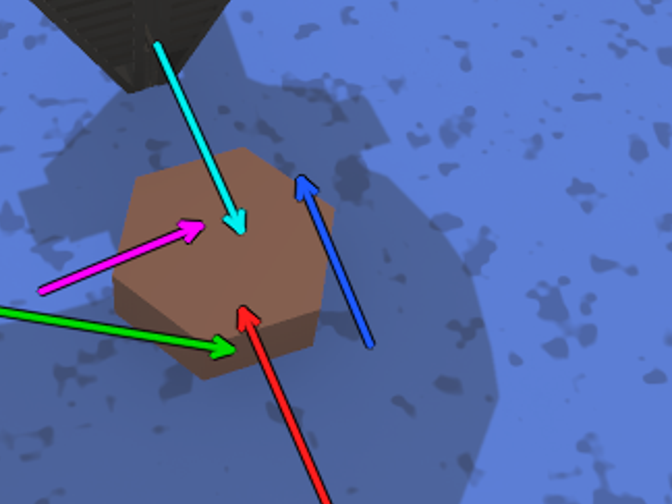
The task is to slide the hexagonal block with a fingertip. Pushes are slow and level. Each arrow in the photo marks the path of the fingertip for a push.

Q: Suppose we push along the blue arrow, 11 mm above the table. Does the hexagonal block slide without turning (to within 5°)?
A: No.
